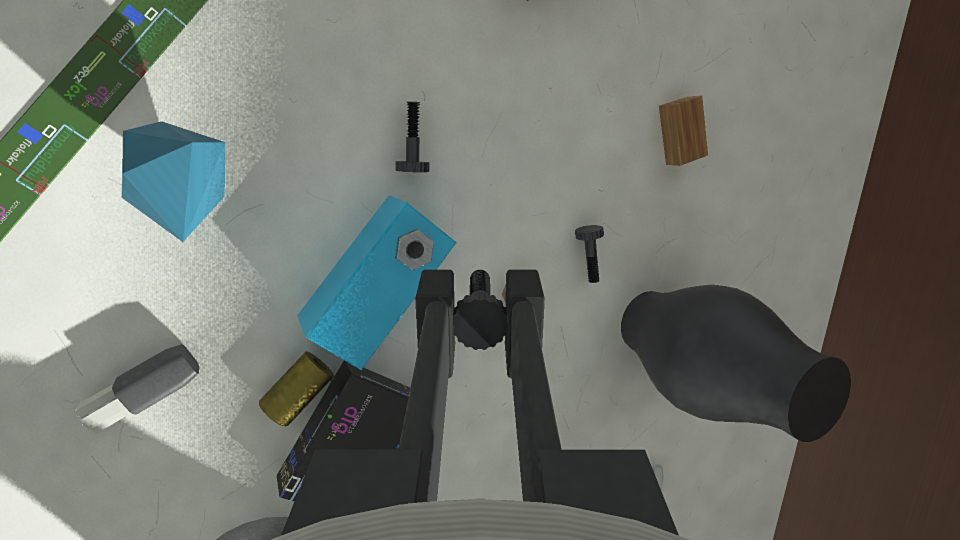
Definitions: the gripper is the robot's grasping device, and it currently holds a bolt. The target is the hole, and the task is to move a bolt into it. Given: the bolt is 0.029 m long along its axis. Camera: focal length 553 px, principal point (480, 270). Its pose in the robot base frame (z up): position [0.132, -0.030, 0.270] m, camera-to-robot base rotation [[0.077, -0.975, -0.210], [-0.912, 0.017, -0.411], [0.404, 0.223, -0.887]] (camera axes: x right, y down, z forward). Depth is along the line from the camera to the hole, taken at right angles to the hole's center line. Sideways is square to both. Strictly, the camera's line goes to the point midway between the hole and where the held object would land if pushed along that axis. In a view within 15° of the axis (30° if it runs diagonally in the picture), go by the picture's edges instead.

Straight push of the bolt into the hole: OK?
Not yet. Tilt the bolt's rear end 20.9° up in the image and 14.8° farther from the camera, pivoting on its leading end. Move the bolt 3 mm down in the image and 2 mm farther from the camera. Then guide it straight in.
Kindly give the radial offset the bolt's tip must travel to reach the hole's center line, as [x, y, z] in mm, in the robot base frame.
[-4.0, -0.4, 0.0]
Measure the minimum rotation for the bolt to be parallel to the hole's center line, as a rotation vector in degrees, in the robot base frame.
[23, 11, 0]
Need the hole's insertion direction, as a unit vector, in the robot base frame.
[0.00, 0.00, -1.00]
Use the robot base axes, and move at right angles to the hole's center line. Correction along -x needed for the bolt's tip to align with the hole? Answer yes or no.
Yes
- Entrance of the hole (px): (416, 250)
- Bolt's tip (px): (480, 278)
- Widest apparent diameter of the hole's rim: 18 px
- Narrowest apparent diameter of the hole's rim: 17 px
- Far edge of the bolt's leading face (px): (487, 283)
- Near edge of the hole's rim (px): (408, 245)
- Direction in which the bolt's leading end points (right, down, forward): [0.00, -0.39, 0.92]
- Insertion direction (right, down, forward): [-0.40, -0.22, 0.89]
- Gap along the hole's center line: 63 mm
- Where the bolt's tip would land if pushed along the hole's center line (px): (415, 240)
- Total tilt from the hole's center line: 25.4°
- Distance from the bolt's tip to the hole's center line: 4 mm
